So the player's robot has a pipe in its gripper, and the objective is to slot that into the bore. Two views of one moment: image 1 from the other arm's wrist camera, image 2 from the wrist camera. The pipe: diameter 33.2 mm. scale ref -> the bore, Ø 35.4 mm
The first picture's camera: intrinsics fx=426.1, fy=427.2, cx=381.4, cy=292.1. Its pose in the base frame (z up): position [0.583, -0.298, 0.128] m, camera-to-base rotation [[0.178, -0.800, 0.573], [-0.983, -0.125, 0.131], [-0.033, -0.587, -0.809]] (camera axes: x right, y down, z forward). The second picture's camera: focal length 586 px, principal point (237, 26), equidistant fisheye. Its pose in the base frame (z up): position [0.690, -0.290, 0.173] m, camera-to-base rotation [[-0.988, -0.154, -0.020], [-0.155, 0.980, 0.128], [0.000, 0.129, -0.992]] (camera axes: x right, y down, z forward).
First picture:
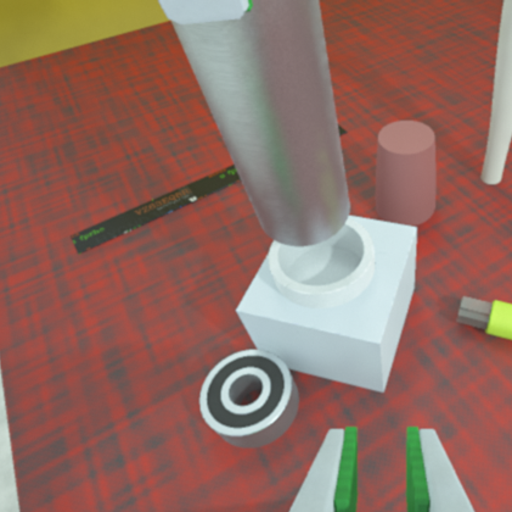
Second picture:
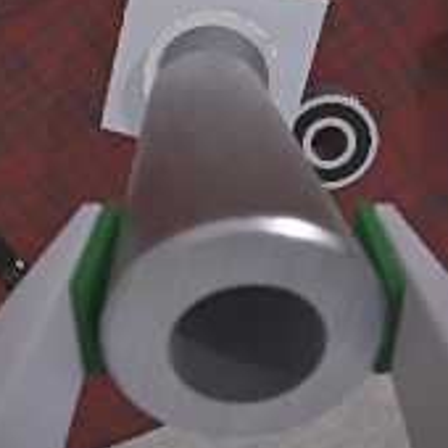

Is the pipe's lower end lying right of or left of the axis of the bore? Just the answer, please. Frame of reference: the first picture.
left

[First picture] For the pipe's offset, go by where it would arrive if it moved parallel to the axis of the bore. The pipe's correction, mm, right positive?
2.5 mm

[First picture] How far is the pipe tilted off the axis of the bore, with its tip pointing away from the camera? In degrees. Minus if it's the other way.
5

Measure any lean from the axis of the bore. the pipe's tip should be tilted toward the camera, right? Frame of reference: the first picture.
yes

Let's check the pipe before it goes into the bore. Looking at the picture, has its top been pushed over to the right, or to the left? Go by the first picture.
Left

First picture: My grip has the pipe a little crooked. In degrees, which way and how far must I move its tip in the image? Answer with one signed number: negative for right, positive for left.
2°
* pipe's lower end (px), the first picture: (304, 210)
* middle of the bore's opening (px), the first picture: (321, 251)
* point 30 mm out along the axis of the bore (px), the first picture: (308, 193)
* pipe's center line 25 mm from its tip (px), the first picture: (289, 156)
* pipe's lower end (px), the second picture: (208, 110)
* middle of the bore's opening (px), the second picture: (211, 82)
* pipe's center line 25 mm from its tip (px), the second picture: (212, 140)
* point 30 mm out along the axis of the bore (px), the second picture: (206, 108)
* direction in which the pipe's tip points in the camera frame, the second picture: [-0.09, -0.13, 0.99]
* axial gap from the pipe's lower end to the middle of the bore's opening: 22.4 mm
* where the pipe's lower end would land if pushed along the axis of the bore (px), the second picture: (211, 91)
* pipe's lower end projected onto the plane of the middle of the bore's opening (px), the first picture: (314, 251)
